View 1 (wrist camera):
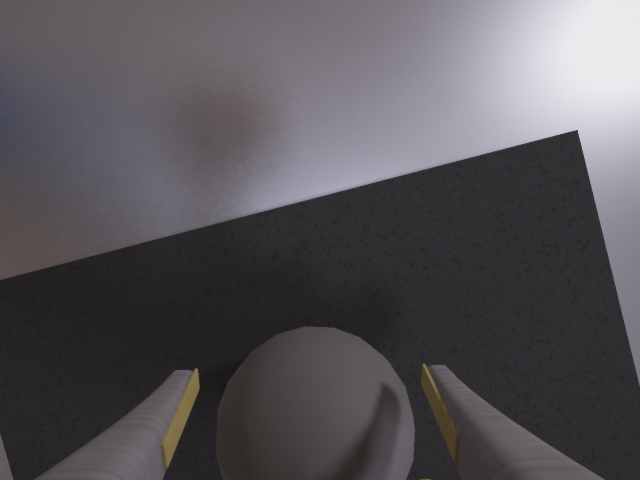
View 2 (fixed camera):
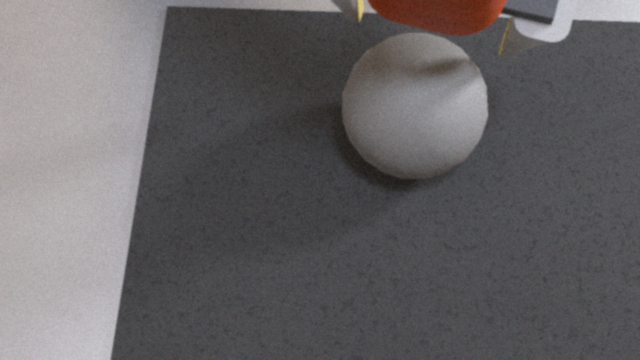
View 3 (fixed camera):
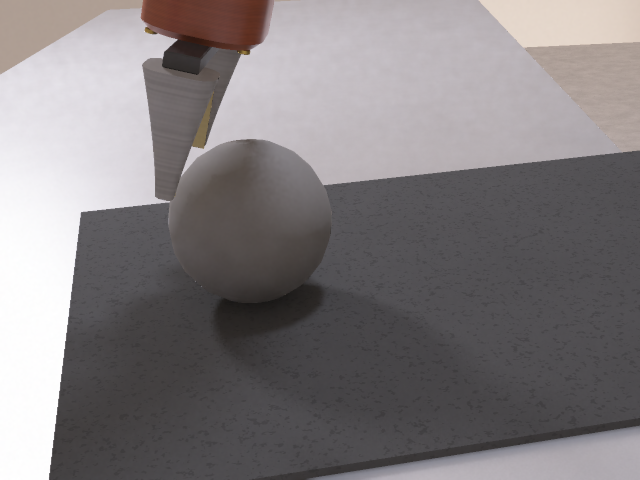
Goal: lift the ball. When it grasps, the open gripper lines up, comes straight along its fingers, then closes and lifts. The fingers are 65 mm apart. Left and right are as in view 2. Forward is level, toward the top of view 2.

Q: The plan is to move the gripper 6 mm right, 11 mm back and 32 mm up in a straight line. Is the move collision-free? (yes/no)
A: yes
